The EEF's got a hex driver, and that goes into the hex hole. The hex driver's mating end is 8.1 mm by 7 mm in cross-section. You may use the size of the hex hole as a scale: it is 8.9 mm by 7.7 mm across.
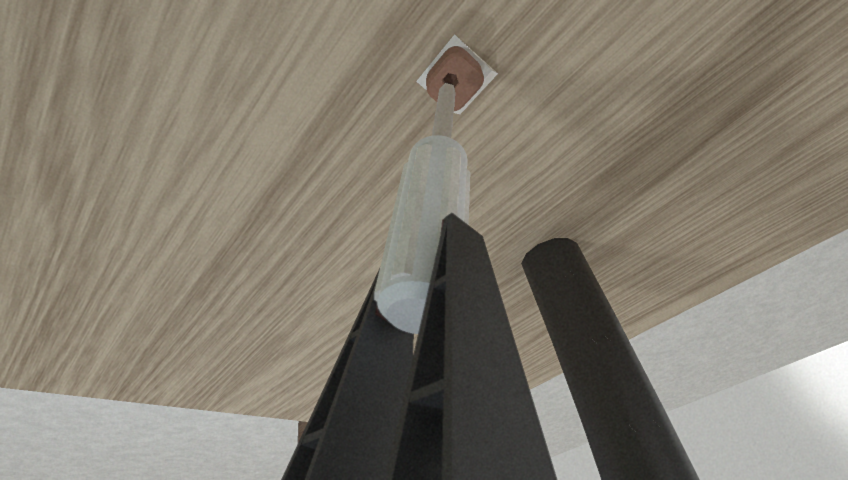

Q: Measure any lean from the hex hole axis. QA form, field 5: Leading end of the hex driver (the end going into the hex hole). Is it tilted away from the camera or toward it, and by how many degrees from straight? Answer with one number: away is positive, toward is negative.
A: -3.9°

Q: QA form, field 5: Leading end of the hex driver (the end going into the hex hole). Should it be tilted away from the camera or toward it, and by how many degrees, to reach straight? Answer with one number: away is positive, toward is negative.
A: 3.9°

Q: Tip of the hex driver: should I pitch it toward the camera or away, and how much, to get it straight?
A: Away, 3.9°

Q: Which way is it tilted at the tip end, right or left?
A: right

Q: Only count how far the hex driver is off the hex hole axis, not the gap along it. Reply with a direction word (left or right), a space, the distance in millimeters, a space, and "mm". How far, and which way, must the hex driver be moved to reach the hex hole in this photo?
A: right 2.1 mm

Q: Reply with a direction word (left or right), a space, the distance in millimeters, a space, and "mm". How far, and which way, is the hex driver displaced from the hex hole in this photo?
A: left 2.1 mm

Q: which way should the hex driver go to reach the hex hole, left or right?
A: right

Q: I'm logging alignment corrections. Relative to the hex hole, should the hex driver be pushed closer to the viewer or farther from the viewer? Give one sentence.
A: It should be pushed farther from the viewer.

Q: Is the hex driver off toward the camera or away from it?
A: toward
